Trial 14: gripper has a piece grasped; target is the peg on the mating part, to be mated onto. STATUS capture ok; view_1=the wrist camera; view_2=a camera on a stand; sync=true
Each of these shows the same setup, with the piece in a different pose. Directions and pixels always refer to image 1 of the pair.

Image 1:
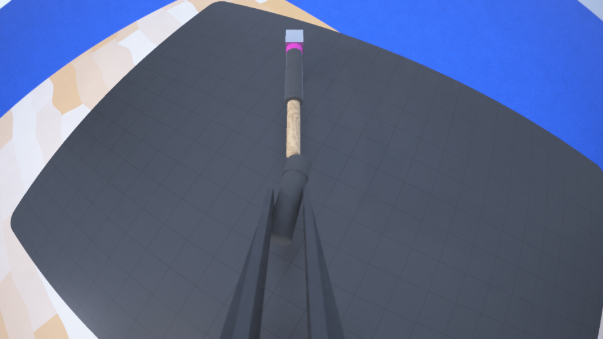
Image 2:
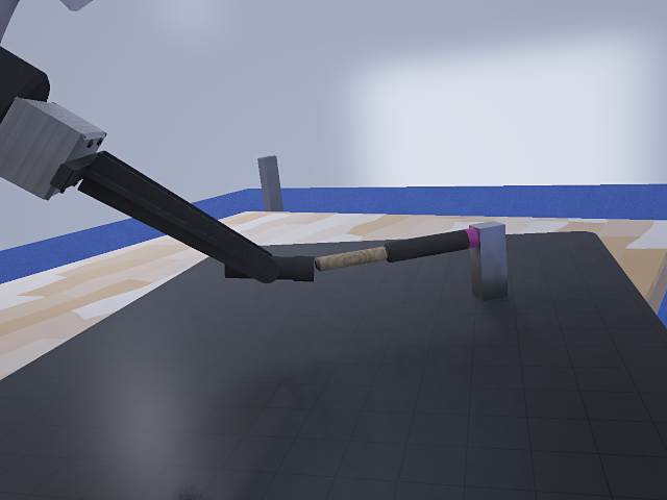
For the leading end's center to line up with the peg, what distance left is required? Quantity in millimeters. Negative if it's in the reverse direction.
3.9
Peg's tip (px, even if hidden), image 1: (293, 158)

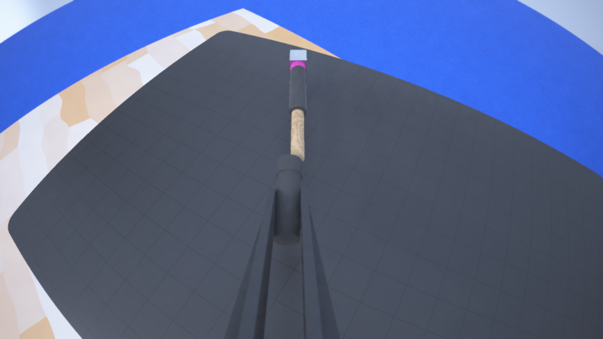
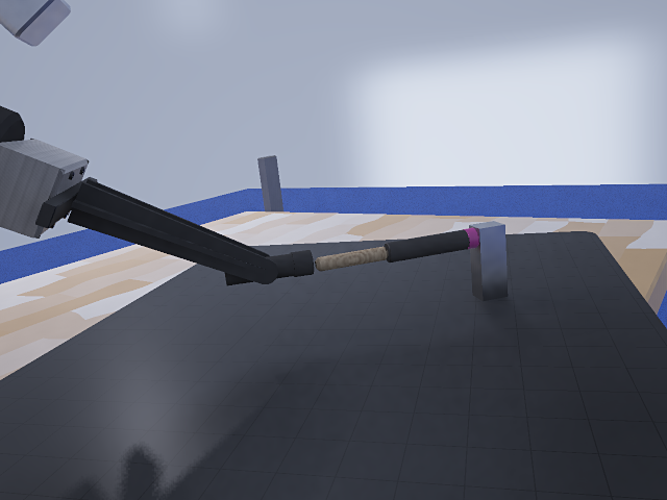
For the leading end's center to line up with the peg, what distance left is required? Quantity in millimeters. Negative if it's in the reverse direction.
-4.8
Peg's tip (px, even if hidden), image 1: (297, 161)

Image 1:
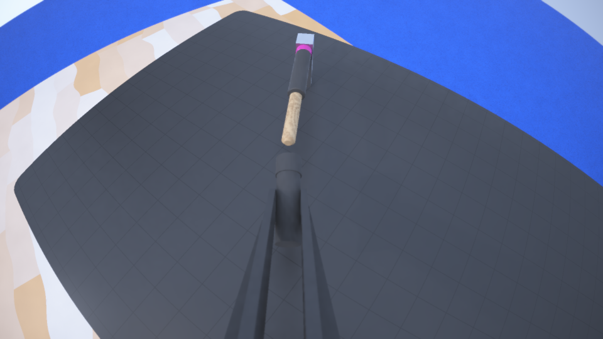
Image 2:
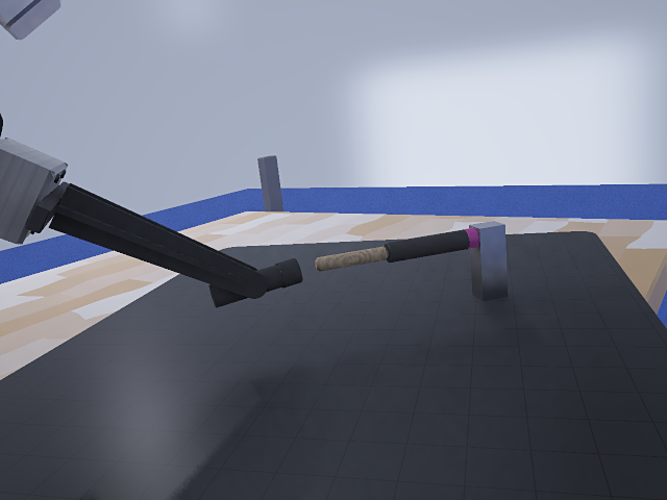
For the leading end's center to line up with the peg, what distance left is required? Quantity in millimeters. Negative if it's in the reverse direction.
2.1
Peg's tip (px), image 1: (287, 143)

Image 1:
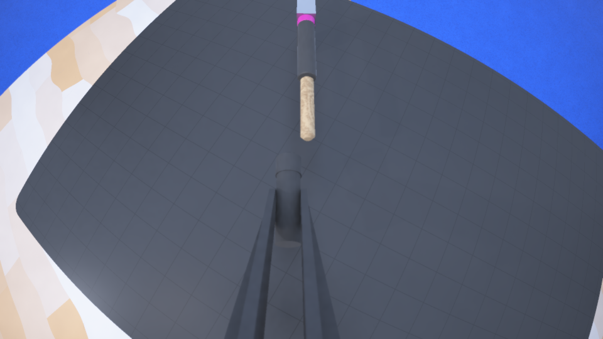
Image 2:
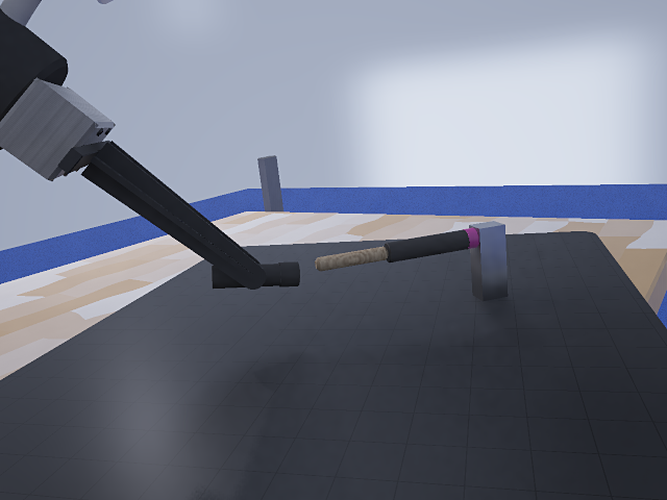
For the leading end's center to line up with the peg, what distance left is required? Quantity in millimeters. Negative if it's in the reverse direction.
-11.6
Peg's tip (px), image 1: (307, 139)
